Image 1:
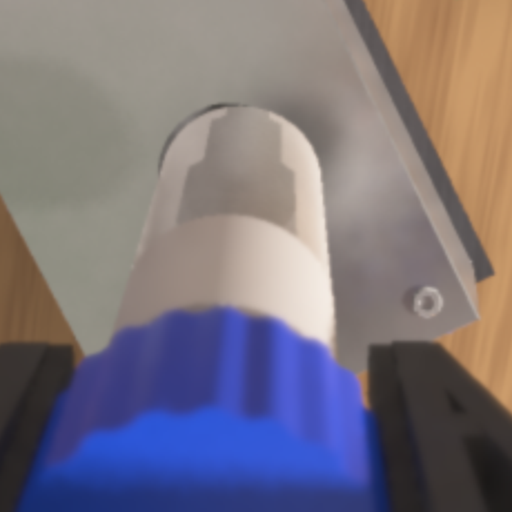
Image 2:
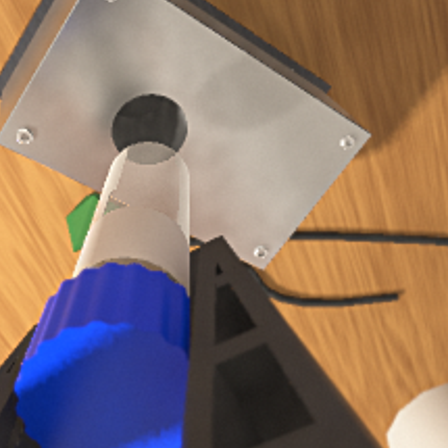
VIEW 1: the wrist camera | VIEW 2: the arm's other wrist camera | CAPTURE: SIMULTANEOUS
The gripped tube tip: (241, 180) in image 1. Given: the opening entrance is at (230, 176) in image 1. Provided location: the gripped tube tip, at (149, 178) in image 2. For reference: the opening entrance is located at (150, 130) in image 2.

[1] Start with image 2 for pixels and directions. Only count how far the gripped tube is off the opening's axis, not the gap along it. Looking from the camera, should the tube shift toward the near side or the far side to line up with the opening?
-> Near side

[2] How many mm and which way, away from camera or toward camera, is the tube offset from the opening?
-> 2.9 mm away from the camera.

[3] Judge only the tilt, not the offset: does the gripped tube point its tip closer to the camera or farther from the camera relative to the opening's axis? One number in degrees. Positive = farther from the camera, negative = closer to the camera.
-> 10

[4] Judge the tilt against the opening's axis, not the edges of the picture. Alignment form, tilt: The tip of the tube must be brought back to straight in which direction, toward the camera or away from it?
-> The tip must be brought back 10° toward the camera.

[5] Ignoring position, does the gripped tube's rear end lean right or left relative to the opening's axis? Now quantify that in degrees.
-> 10° left

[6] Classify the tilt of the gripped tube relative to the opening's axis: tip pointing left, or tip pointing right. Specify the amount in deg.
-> 10° right

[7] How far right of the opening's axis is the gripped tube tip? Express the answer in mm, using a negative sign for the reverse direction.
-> -4.2

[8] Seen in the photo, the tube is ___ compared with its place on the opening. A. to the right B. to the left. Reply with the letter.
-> B
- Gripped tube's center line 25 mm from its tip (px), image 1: (233, 260)
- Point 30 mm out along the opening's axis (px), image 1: (184, 208)
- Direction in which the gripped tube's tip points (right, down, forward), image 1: [-0.04, -0.35, 0.94]
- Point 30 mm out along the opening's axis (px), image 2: (170, 184)
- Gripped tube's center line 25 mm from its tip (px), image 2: (141, 224)
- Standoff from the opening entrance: 19.3 mm
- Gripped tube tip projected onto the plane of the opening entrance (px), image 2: (138, 145)
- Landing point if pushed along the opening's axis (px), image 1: (264, 163)
